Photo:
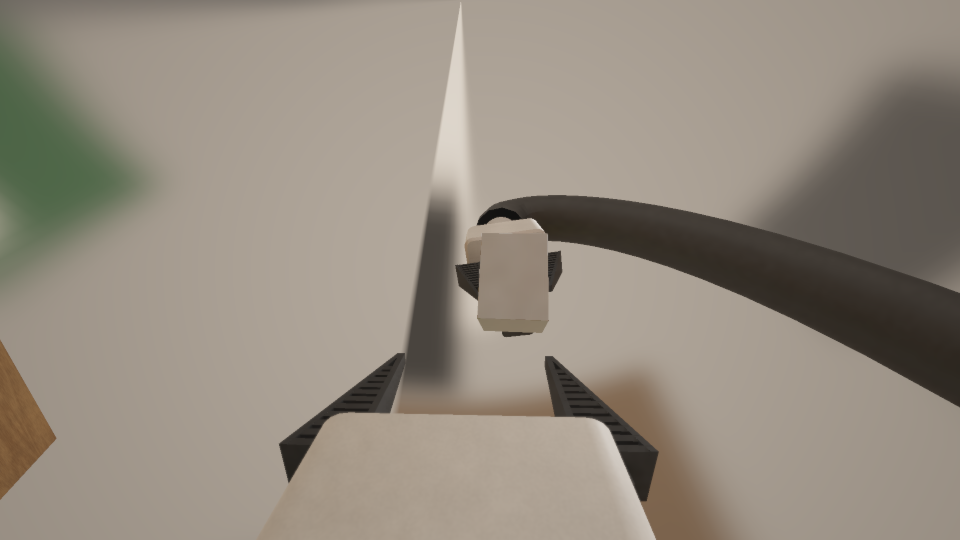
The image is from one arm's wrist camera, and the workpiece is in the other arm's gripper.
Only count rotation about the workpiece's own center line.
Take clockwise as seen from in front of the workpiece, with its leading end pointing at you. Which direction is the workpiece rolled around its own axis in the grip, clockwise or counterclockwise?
Clockwise
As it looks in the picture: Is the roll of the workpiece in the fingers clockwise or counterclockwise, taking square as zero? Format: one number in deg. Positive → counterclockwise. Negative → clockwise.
-9
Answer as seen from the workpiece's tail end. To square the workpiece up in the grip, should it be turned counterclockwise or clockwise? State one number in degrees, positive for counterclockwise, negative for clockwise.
-9
